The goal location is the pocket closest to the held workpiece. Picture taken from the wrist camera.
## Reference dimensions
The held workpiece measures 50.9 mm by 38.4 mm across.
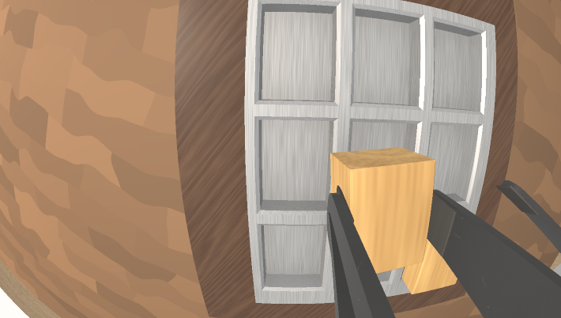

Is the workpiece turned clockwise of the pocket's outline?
No.

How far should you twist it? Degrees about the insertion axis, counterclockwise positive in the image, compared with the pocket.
-4

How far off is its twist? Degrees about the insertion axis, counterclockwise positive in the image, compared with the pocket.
+4

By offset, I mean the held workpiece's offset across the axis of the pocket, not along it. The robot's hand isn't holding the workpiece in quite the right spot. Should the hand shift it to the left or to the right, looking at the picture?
It should shift it to the right.

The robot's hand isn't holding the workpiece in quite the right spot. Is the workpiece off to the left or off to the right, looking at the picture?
It's off to the left.

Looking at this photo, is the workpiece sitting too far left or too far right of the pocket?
It's sitting too far left.

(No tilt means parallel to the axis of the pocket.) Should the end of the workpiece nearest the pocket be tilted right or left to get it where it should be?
right

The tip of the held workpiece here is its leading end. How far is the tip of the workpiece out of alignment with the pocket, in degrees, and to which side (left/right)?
4 degrees, left

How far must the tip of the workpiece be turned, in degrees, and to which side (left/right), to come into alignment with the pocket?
4 degrees, right

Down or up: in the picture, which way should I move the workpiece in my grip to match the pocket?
up

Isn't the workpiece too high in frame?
No

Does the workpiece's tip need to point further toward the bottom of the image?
No

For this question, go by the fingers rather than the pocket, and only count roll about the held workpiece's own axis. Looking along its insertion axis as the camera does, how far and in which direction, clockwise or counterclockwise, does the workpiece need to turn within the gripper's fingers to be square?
It needs to turn 4° clockwise in the fingers.

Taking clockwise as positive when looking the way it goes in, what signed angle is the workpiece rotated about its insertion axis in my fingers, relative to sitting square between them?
-4°

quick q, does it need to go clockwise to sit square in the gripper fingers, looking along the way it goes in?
yes
